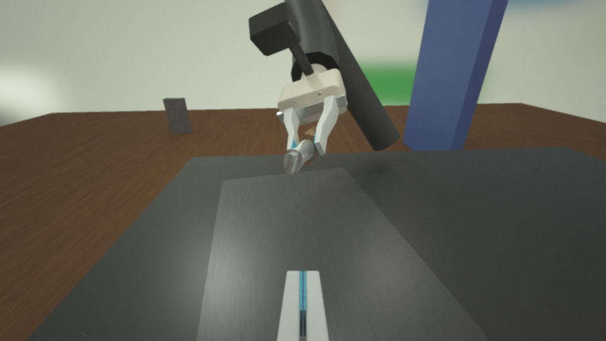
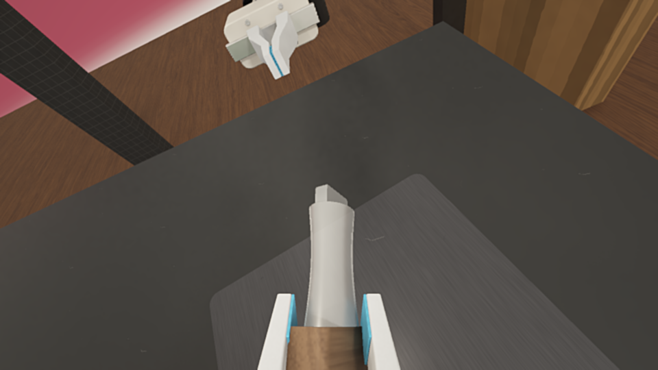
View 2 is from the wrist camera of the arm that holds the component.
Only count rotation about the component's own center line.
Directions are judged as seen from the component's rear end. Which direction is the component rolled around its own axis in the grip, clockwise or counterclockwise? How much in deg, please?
counterclockwise, 31°
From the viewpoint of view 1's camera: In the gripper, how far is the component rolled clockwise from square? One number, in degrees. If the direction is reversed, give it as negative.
31
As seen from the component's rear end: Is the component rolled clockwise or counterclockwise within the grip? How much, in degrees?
counterclockwise, 31°
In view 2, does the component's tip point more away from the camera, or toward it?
away
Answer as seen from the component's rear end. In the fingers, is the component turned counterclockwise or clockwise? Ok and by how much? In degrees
counterclockwise, 31°
